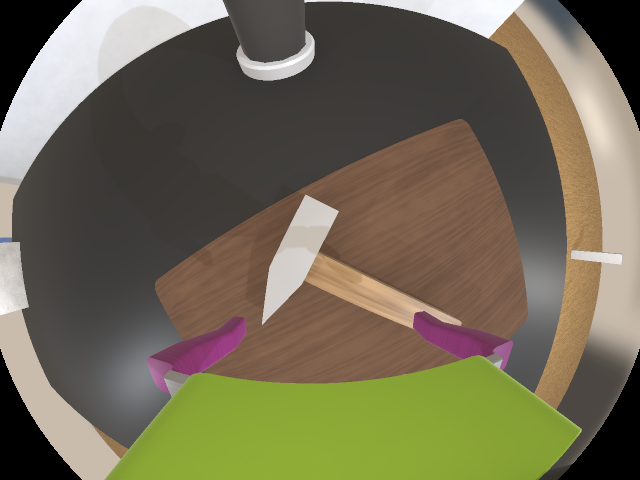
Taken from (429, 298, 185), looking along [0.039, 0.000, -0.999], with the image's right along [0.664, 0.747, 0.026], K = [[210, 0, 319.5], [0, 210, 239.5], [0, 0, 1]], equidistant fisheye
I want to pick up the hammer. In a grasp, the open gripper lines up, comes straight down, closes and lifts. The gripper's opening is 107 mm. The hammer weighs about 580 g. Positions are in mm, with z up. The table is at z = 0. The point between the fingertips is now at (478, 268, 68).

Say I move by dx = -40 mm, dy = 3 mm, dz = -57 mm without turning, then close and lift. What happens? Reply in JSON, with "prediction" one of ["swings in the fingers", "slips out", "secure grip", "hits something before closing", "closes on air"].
{"prediction": "secure grip"}

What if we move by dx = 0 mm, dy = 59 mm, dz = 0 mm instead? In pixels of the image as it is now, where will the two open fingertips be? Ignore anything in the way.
(315, 266) and (469, 259)

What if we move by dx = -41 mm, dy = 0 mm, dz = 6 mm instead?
(198, 279) and (380, 280)

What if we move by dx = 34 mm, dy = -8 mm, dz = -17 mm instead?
(279, 353) and (417, 344)

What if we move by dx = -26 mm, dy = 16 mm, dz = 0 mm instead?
(234, 279) and (410, 276)
